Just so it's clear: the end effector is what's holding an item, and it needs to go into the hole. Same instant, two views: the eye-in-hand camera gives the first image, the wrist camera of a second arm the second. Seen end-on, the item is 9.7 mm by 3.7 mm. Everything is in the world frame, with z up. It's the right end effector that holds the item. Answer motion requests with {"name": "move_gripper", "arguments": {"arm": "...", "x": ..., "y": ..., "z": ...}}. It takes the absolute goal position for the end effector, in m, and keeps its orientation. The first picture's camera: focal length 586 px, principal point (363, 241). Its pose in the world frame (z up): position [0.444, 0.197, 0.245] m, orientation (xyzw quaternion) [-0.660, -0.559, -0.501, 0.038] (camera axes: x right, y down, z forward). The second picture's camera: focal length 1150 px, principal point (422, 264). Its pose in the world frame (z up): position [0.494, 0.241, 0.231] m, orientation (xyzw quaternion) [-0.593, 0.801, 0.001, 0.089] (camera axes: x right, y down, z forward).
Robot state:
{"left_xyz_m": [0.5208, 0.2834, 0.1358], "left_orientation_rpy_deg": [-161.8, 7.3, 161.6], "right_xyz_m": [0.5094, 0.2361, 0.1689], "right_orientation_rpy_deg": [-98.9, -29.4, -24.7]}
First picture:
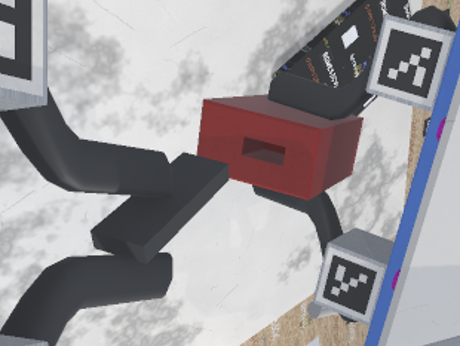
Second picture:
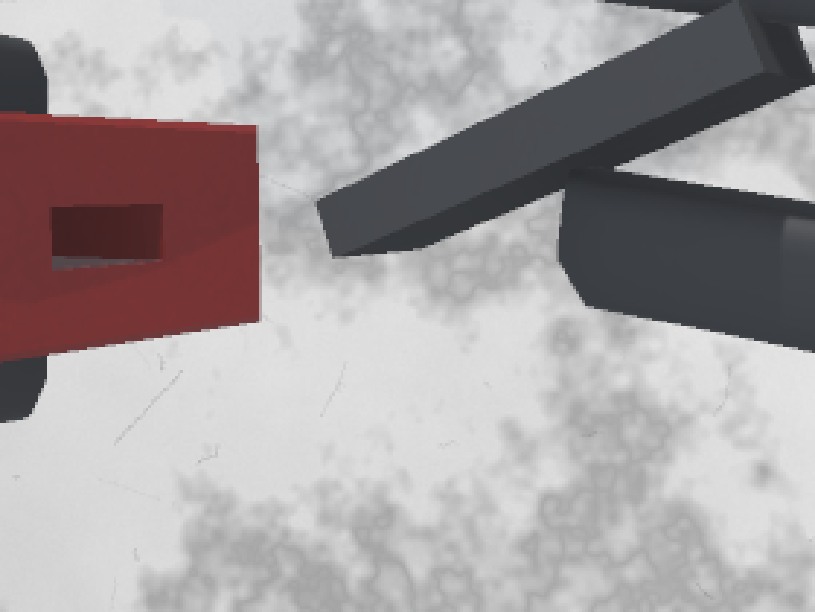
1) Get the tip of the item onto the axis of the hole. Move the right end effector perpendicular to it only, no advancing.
{"name": "move_gripper", "arguments": {"arm": "right", "x": 0.5085, "y": 0.2374, "z": 0.1708}}
